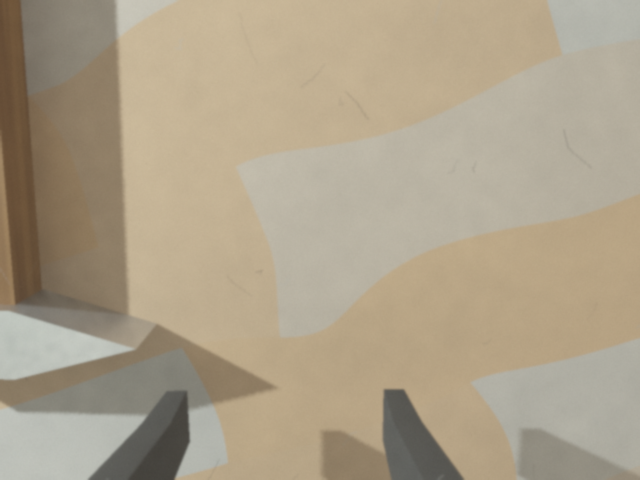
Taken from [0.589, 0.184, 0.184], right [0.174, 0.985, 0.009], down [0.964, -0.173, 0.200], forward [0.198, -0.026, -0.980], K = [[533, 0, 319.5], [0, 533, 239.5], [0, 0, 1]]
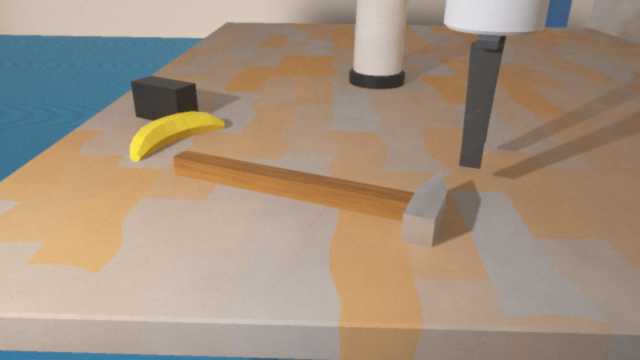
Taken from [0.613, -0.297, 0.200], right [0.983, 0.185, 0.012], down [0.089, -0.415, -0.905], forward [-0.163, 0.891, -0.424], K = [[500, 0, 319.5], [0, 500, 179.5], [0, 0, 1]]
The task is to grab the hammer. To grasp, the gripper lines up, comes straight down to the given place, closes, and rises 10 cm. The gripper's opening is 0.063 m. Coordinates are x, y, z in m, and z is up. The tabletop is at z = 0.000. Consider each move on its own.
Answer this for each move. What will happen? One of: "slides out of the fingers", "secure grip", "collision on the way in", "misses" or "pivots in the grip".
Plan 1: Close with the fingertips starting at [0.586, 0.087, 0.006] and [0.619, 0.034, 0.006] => collision on the way in
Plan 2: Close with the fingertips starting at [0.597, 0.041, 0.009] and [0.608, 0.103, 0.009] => secure grip
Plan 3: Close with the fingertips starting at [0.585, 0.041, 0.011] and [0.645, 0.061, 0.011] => collision on the way in
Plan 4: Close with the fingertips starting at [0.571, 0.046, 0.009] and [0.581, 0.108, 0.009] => secure grip
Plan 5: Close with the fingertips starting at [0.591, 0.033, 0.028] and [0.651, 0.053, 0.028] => misses
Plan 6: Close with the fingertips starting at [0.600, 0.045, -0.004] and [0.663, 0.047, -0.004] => collision on the way in
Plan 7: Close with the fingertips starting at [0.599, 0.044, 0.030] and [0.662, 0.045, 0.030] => misses
